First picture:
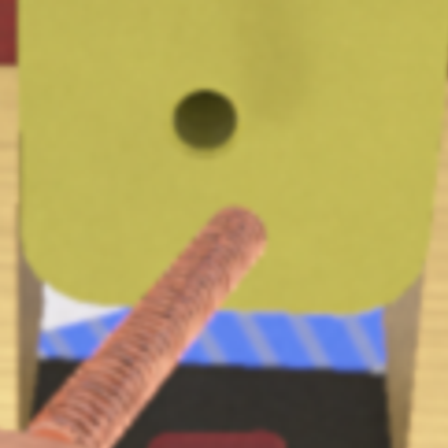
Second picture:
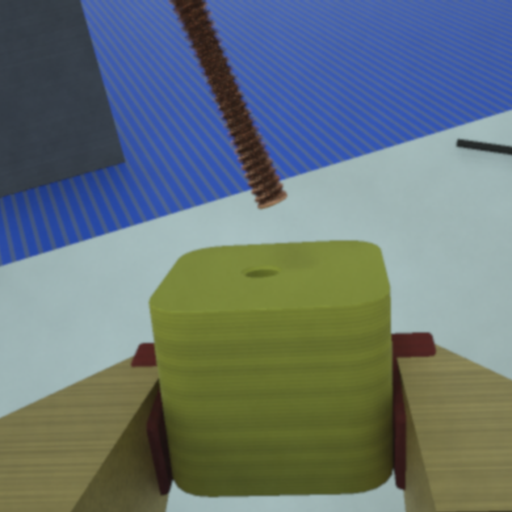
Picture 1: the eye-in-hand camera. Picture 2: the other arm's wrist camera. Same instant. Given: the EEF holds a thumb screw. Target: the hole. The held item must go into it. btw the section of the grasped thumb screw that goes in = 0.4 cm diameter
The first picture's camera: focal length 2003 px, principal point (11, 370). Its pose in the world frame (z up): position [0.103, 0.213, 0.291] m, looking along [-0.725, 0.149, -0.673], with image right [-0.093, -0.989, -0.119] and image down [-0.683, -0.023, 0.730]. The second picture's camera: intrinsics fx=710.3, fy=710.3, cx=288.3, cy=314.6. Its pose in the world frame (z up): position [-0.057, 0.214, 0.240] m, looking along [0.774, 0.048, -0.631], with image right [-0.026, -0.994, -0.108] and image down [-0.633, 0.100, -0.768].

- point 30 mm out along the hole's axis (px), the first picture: (198, 324)
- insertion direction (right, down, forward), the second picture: [0.06, 0.94, 0.35]
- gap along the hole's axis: 9 mm
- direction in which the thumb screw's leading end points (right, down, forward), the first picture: [0.41, -0.44, 0.80]
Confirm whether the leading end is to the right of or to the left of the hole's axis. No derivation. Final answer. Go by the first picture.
right
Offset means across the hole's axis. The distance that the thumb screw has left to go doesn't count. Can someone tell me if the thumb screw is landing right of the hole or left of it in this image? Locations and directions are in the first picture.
It's landing right of it.
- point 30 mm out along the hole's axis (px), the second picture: (241, 15)
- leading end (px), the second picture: (273, 202)
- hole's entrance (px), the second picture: (261, 271)
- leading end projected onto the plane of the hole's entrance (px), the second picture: (278, 279)
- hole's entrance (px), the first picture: (205, 122)
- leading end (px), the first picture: (239, 232)
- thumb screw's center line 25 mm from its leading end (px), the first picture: (89, 413)
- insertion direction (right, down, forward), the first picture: [0.10, -0.47, 0.88]
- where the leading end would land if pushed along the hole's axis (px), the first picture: (238, 175)
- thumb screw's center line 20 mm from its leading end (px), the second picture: (201, 33)
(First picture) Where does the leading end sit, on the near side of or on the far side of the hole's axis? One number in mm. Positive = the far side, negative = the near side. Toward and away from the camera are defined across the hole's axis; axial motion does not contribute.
+4
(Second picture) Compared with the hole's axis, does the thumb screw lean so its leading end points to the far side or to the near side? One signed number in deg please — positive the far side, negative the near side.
-1
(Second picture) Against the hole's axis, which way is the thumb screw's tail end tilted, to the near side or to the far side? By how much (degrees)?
far side, 1°
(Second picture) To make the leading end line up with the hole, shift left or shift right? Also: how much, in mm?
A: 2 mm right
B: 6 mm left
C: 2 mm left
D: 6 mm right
C
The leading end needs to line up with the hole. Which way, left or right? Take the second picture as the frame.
left
